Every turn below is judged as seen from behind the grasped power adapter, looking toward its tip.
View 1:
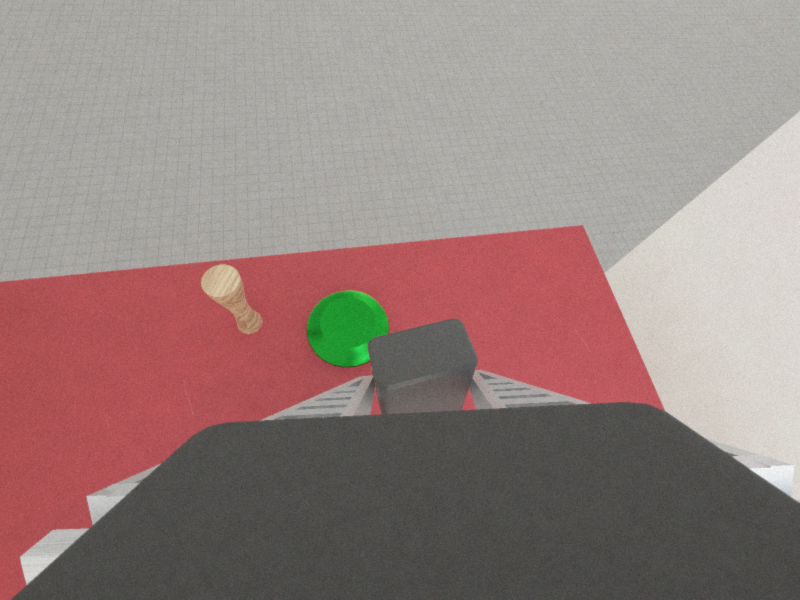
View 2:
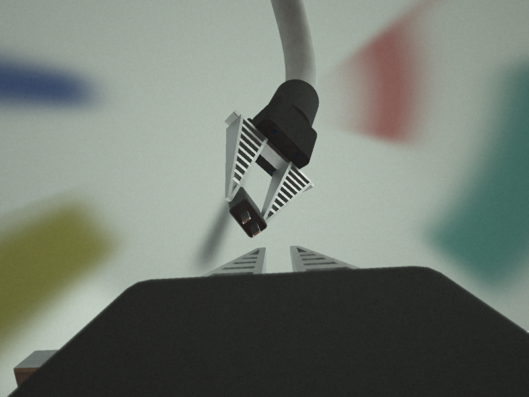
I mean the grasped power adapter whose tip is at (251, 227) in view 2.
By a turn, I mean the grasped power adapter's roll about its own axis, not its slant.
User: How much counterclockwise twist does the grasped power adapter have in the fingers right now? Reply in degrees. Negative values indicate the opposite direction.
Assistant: 13.2
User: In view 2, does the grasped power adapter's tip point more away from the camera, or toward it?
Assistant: Toward
